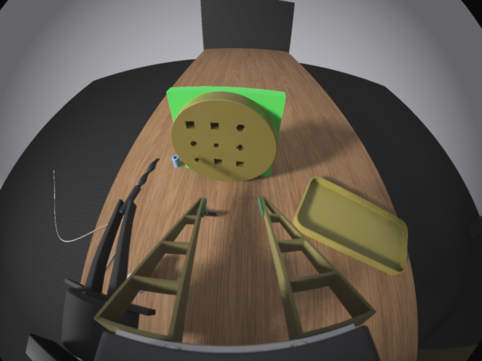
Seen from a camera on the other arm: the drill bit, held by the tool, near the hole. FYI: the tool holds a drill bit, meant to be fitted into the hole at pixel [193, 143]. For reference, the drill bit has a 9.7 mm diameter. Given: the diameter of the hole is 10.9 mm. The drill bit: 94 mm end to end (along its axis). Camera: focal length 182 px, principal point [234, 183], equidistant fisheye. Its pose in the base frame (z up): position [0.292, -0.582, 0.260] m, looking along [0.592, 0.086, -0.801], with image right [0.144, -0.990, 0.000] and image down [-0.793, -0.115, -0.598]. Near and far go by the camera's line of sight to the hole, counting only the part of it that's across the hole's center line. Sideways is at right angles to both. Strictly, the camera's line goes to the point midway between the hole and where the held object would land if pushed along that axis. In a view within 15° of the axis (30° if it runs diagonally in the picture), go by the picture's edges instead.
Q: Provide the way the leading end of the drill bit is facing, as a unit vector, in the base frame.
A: [0.99, -0.14, -0.01]

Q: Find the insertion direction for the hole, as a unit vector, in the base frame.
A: [1.00, 0.00, 0.00]

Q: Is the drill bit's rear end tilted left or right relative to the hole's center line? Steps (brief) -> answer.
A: Leading end at [157, 159]
50 mm back along its center line: [139, 186]
If it were straight, that would be at [143, 187]
The difference has a component of 4.5 px left
At about 0.74 px/mm, that's 4.5 / 0.74 = 6.1 mm
Its rear end leans asin(6.1 / 50) = 7° that way, so its leading end points right
So: Left

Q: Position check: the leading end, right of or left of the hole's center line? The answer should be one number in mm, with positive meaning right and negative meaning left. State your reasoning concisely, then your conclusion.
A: Leading end at [157, 159], hole at [193, 143]
Gap along the axis ≈ 37.4 mm
Pushed straight in, it lands at [167, 142]
Its miss has a component of 24.4 px left
Scale that way ≈ 0.64 px/mm
Offset = 24.4 / 0.64 = 38.1 mm
So: -38.1

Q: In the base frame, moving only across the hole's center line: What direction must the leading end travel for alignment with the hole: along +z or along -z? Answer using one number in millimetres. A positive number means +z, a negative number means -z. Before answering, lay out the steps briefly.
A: Move right ≈ 37.9 mm, along [0.00, -0.84, -0.54]
Move farther from the camera ≈ -23.9 mm, along [0.00, 0.54, -0.84]
z: 37.9 × -0.54 + -23.9 × -0.84 = -0.4 mm
So: -0.4
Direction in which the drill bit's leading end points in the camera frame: [0.28, -0.76, 0.58]
